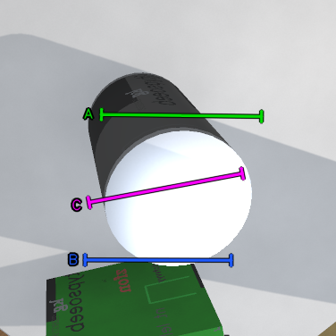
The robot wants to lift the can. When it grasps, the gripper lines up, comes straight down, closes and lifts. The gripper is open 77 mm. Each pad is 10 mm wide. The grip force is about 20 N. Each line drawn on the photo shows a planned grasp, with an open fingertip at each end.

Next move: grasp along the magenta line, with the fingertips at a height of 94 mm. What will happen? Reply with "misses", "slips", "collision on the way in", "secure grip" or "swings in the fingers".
secure grip
